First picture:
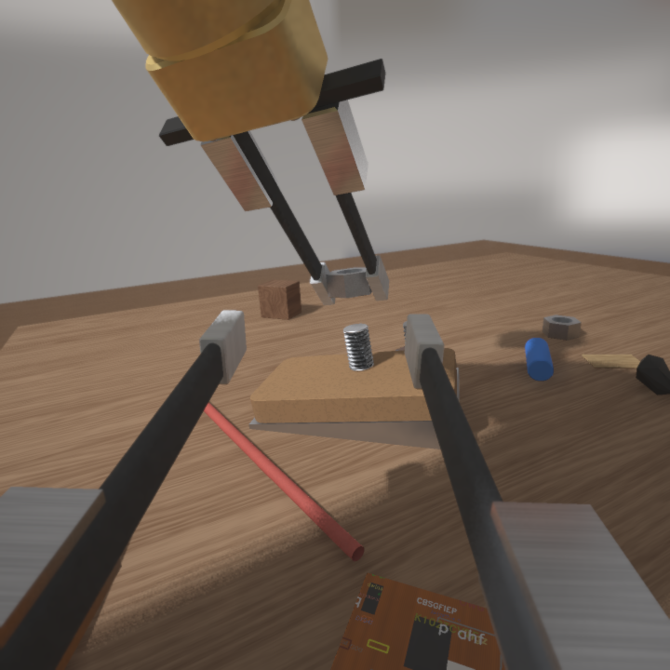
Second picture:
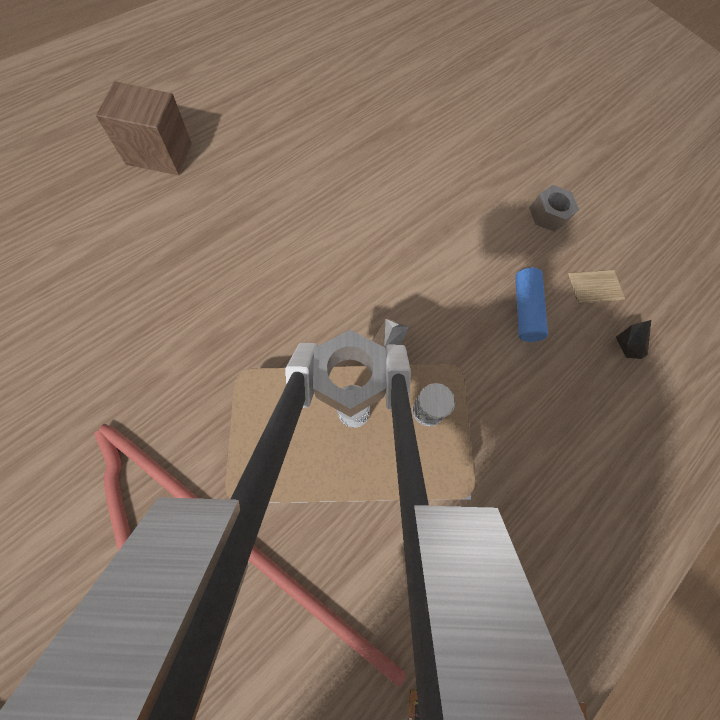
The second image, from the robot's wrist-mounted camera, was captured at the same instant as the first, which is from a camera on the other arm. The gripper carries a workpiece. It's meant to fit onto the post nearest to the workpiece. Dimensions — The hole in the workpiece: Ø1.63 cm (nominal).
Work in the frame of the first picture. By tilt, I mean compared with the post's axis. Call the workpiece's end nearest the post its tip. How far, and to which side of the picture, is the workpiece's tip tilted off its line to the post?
3° to the left
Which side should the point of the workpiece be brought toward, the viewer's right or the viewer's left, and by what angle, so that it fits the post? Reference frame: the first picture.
The viewer's right, 3°
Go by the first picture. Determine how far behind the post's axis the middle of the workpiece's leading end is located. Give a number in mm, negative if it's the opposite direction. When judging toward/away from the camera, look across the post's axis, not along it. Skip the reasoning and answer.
4
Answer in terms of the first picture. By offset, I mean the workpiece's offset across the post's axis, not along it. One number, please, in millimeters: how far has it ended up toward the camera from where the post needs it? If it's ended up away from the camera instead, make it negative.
-4 mm
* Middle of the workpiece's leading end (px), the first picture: [351, 293]
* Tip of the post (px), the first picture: [355, 327]
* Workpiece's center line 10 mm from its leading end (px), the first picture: [350, 277]
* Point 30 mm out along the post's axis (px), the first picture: [347, 279]
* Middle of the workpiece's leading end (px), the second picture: [350, 379]
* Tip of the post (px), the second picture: [352, 401]
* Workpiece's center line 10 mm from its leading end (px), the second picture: [350, 370]
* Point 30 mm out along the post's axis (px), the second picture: [348, 384]
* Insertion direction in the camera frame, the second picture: [0.02, 0.31, 0.95]
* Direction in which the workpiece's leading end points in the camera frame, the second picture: [-0.03, 0.35, 0.94]
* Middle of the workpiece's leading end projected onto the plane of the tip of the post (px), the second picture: [352, 391]
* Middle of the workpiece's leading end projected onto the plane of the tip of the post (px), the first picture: [357, 324]
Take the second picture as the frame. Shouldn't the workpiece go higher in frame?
No
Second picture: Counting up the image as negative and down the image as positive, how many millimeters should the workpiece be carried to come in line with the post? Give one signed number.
+5 mm
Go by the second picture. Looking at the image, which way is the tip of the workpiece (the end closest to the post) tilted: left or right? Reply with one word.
left
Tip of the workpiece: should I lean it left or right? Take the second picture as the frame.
Right.
